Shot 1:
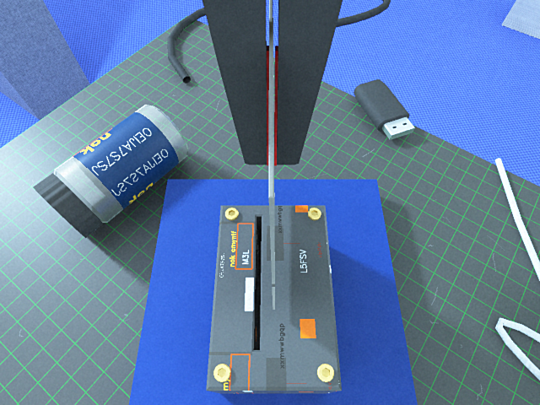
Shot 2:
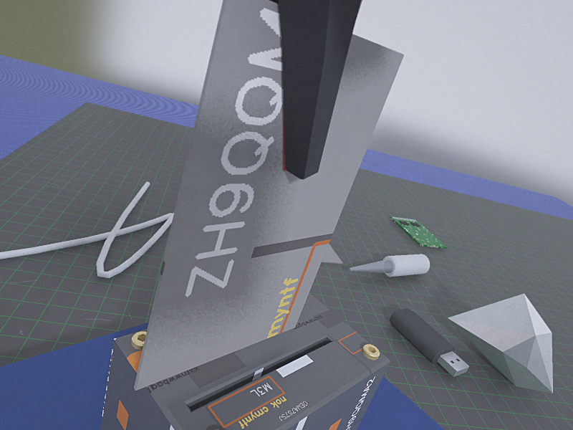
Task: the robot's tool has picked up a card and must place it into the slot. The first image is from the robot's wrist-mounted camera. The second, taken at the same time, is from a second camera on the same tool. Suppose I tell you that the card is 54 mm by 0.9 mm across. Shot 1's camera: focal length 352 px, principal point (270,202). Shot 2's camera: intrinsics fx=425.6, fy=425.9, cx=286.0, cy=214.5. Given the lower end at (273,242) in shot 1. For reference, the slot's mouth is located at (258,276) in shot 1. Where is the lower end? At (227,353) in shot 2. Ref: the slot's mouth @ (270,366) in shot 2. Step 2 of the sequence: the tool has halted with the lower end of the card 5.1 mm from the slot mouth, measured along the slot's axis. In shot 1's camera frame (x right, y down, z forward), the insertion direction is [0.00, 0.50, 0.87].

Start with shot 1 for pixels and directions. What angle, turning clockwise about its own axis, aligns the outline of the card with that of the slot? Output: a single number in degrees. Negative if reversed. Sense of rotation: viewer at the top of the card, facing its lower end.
0
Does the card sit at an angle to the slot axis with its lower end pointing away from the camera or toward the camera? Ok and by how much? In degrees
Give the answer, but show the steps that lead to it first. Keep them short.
If it were straight, the card would be seen about 23° from end-on
It's seen about 22° from end-on
Its top leans 23 - 22 = 1° toward the camera, so its lower end points away from the camera
Answer: Away, 1°
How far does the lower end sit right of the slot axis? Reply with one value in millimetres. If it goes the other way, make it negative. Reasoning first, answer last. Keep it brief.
Lower end at (273,242), slot at (258,276)
Gap along the axis ≈ 5.1 mm
Pushed straight in, it lands at (273,246)
Its miss has a component of 16.3 px right
Scale that way ≈ 2.42 px/mm
Offset = 16.3 / 2.42 = 6.7 mm
Answer: 6.7
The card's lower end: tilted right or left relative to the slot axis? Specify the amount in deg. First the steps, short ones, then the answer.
Lower end at (273,242)
50 mm back along its center line: (272,176)
If it were straight, that would be at (275,172)
The difference has a component of 2.7 px left
At about 3.5 px/mm, that's 2.7 / 3.5 = 0.8 mm
Its top leans asin(0.8 / 50) = 1° that way, so its lower end points right
Answer: Right, 1°
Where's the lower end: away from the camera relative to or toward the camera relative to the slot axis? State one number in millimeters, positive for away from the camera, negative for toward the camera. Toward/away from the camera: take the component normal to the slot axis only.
12.5
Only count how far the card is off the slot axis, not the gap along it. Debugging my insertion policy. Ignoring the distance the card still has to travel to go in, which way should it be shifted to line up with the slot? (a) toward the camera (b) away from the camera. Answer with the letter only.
a
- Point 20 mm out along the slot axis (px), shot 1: (256,258)
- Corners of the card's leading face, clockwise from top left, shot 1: (272,188), (274,188), (275,305), (272,305)
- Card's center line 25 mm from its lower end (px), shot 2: (252,279)
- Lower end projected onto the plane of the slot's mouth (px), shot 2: (223,367)
